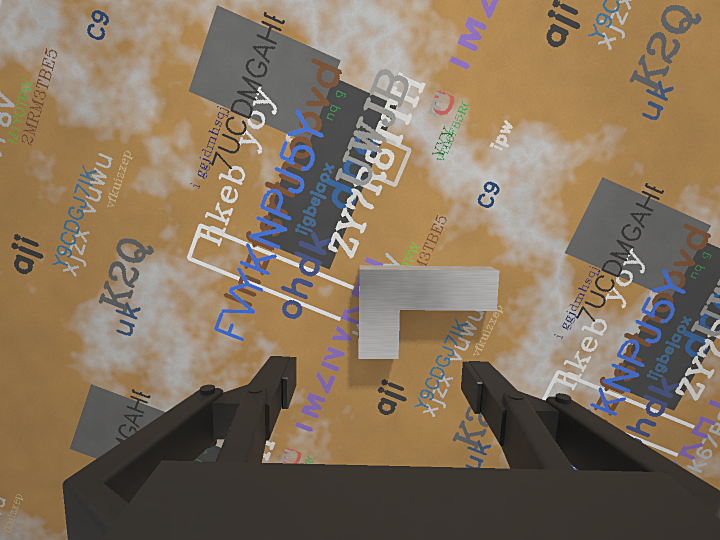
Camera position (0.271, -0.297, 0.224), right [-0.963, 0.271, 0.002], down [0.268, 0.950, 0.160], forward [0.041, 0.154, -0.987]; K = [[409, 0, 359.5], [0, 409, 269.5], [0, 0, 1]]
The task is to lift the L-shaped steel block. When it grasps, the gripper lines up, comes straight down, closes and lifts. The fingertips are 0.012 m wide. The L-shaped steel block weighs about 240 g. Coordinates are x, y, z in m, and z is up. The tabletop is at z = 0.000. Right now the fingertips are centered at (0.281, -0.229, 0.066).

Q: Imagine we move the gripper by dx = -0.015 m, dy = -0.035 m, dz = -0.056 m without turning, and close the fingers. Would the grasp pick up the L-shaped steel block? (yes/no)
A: no

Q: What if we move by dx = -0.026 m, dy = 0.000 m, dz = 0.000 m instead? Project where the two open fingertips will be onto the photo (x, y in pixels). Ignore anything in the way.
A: (357, 354) and (522, 358)

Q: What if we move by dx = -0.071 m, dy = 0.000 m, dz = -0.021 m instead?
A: (455, 311) and (603, 315)

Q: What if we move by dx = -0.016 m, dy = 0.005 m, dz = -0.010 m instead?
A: (340, 363) and (495, 367)
